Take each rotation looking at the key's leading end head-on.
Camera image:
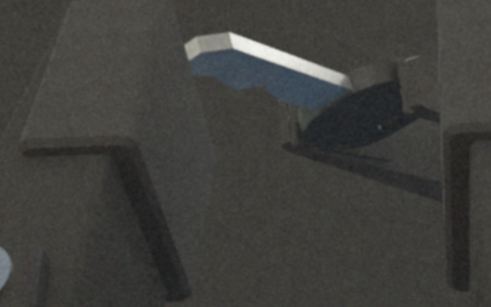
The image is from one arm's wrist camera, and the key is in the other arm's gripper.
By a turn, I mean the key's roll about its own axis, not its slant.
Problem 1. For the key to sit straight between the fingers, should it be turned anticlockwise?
no
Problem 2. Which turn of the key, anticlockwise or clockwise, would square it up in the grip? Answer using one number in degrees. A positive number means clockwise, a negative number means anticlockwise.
+15
